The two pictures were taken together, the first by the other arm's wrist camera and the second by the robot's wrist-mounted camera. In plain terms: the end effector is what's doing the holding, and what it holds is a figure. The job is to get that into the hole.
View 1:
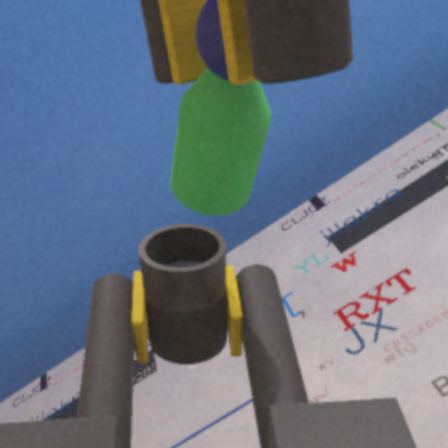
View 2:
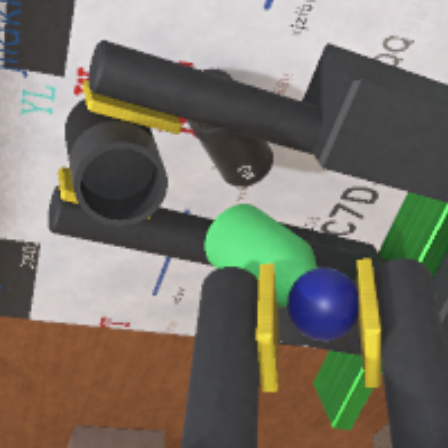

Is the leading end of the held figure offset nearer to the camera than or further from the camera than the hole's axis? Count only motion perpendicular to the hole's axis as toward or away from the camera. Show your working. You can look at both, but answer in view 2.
View 2: leading end at [235, 236], hole at [121, 185]
View 1: leading end at [210, 188], hole at [182, 246]
Let g be the gap along the axis, d the offset away from view 2's camera, and s the offset to the right in view 2
s ≈ 16.0 mm
In view 2 it looks 12.8 mm out along the axis: 0.46 g + 0.88 d - 0.09 s = 12.8
In view 1 it looks 8.7 mm out along the axis: 0.84 g - 0.31 d - 0.44 s = 8.7
Solving: g = 20.7 mm, d = 5.4 mm
=> further

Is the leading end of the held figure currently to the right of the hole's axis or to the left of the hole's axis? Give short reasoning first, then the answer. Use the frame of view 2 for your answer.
Leading end at [235, 236], hole at [121, 185]
Gap along the axis ≈ 20.6 mm
Pushed straight in, it lands at [211, 182]
Its miss has a component of 86.1 px to the right
Scale that way ≈ 5.37 px/mm
Offset = 86.1 / 5.37 = 16.0 mm
=> right

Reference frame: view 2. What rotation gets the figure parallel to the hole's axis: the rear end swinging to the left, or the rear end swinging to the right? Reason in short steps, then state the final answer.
Leading end at [235, 236]
30 mm back along its center line: [340, 317]
If it were straight, that would be at [280, 339]
The difference has a component of 66.0 px to the right
At about 6.72 px/mm, that's 66.0 / 6.72 = 9.8 mm
Its rear end leans asin(9.8 / 30) = 19° that way, so its leading end points to the left
=> left
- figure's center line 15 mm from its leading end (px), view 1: [226, 107]
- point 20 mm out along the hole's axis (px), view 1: [176, 149]
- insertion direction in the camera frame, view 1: [0.05, 0.78, 0.63]
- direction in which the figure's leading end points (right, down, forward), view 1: [-0.13, 0.56, 0.82]
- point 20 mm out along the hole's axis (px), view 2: [135, 239]
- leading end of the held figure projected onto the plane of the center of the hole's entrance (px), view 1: [213, 294]
